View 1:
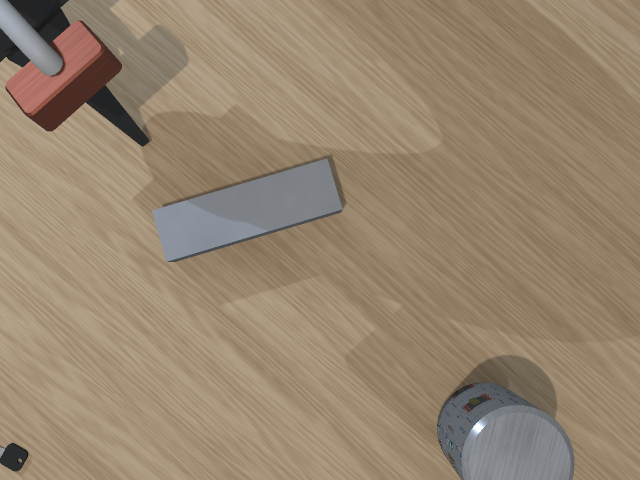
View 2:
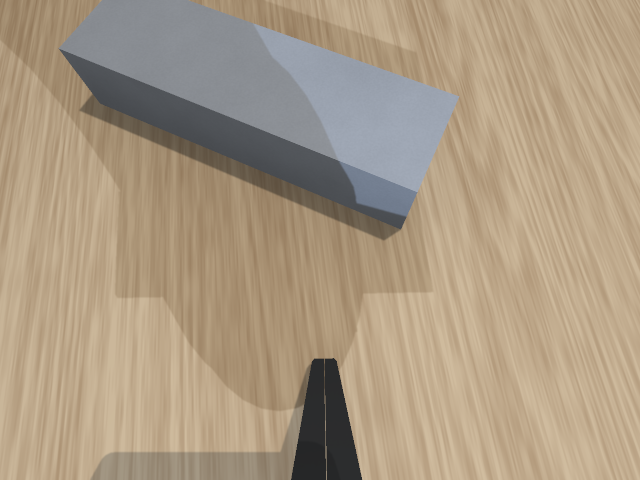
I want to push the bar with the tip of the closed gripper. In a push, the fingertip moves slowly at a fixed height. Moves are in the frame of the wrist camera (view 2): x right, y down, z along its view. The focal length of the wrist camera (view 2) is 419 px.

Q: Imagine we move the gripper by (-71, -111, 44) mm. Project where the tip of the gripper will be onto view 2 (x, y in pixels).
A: (158, 76)

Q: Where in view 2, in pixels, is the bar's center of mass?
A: (258, 100)

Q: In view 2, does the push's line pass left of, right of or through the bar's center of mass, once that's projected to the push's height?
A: Left of it

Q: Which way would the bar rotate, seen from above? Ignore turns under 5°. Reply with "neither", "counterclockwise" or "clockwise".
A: clockwise
